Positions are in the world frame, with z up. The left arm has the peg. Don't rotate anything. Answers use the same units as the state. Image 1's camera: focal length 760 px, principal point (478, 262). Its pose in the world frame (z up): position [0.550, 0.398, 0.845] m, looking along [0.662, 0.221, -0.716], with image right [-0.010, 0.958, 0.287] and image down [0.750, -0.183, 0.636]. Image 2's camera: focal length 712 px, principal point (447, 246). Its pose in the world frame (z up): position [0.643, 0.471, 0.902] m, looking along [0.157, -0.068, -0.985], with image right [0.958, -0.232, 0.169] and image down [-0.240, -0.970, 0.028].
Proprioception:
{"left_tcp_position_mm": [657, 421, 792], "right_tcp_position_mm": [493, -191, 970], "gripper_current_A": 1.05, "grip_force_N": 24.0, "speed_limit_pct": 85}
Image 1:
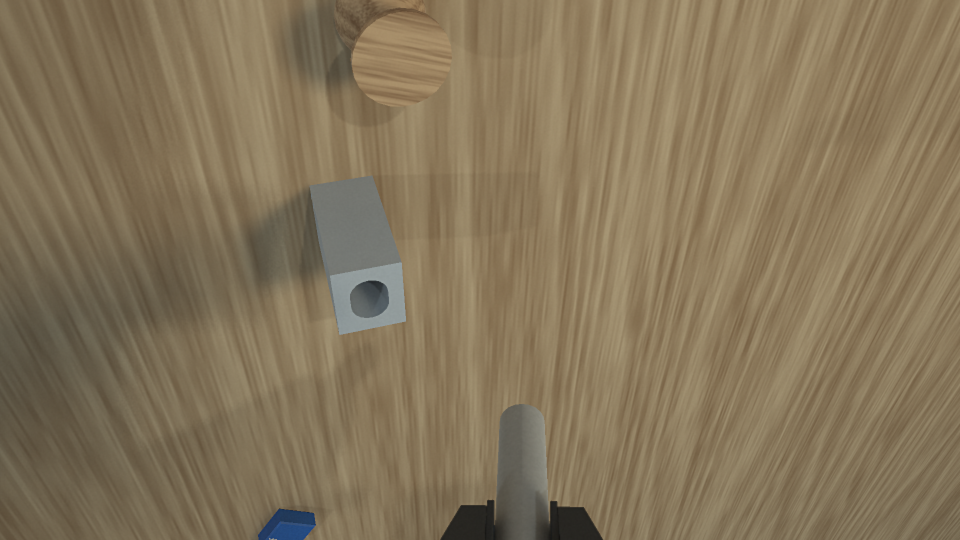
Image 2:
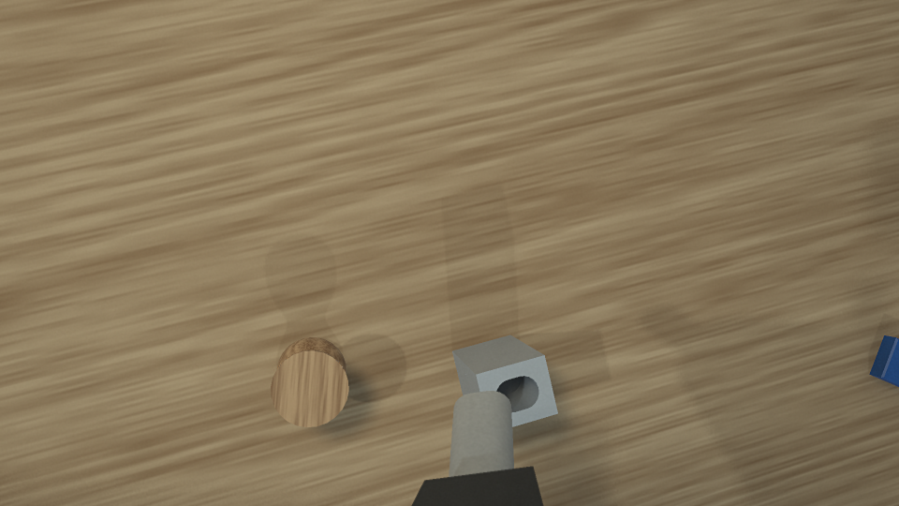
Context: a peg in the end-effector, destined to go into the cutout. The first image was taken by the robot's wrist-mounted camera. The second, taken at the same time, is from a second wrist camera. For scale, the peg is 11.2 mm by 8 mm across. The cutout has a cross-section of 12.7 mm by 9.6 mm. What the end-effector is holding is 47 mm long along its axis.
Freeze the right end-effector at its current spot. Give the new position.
[493, -191, 970]
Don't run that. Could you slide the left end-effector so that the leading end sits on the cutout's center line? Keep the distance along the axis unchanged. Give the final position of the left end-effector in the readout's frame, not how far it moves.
[677, 403, 792]
